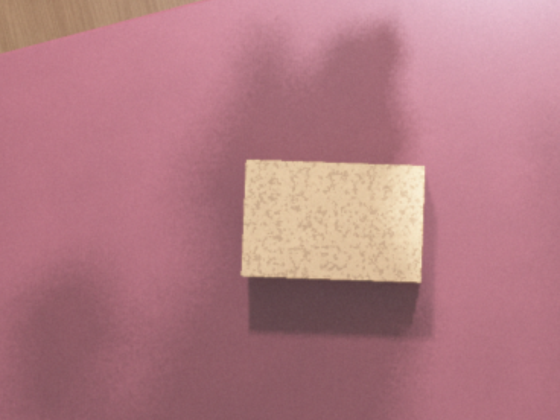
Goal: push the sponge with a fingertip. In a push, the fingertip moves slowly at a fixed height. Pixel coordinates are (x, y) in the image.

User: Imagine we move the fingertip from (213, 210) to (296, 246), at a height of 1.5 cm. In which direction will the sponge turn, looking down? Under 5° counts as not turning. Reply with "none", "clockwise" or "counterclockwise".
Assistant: counterclockwise
